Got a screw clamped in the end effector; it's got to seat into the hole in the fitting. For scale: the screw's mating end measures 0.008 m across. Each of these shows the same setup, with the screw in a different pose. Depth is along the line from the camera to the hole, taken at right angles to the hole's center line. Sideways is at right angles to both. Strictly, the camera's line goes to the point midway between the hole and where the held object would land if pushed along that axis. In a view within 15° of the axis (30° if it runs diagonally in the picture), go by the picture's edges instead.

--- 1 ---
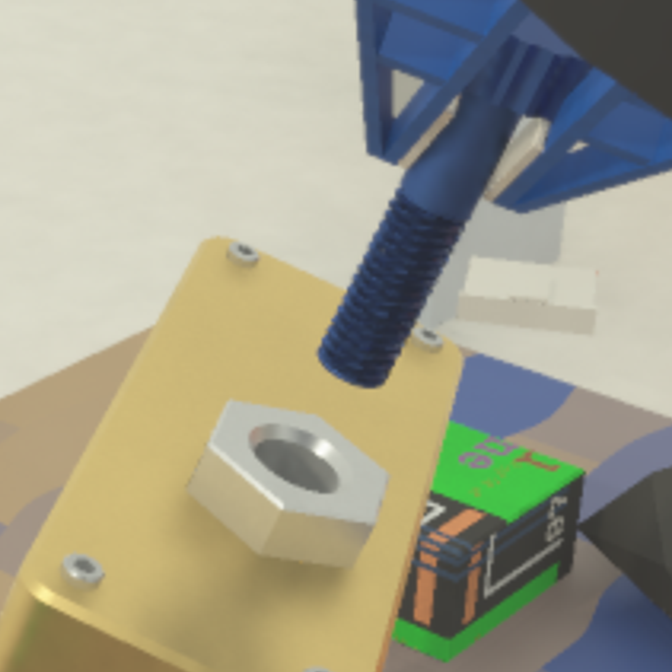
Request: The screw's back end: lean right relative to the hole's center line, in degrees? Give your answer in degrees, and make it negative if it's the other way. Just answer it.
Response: 0
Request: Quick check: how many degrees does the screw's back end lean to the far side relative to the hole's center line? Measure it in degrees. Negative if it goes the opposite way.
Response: 0
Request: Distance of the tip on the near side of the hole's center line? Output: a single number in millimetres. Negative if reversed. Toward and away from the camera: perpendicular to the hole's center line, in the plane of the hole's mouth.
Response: -2.4
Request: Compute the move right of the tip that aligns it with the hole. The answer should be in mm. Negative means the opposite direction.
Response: -0.3
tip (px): x=350, y=367
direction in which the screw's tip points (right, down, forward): [-0.33, 0.80, 0.50]

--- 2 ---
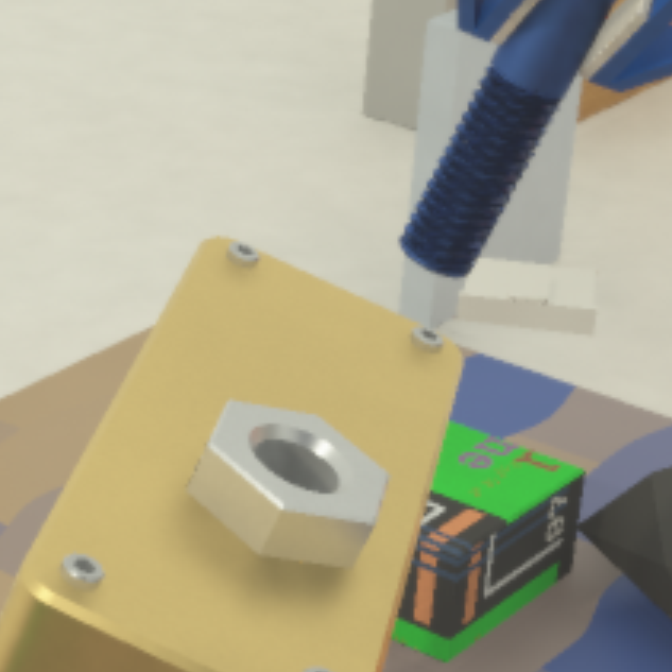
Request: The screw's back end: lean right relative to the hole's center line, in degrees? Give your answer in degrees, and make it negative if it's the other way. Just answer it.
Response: +1
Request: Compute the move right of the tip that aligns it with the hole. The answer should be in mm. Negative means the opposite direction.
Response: -2.8
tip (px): x=433, y=257
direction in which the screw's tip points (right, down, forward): [-0.33, 0.80, 0.50]
